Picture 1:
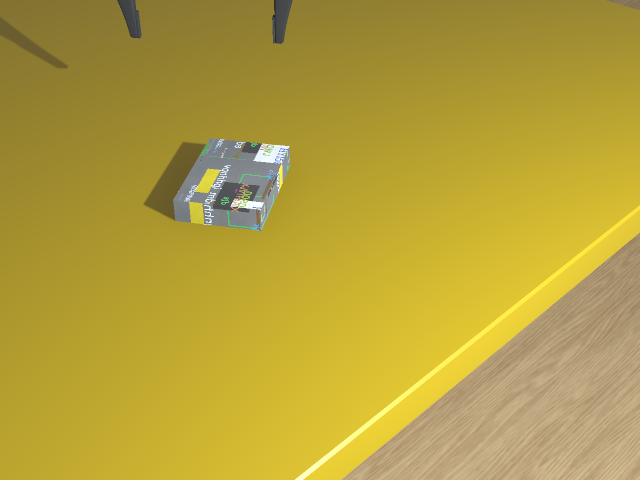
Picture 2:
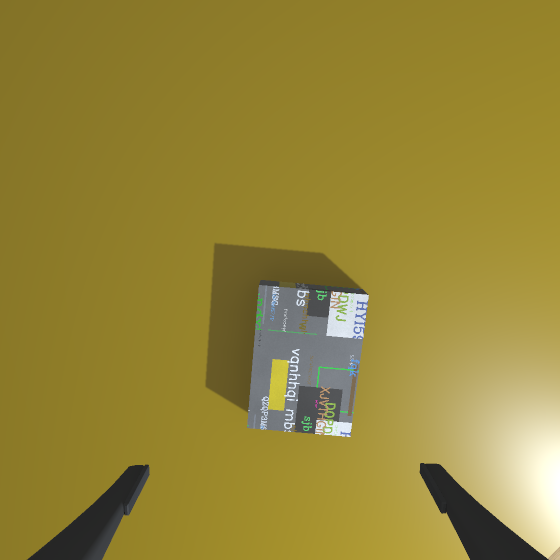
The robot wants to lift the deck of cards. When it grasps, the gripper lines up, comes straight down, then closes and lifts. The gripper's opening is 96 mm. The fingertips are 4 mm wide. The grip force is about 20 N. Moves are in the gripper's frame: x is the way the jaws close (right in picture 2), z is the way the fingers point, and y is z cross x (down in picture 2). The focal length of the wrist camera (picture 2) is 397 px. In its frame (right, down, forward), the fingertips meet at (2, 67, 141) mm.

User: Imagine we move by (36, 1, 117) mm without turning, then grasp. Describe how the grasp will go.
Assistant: A finger hits the deck of cards on the way in.
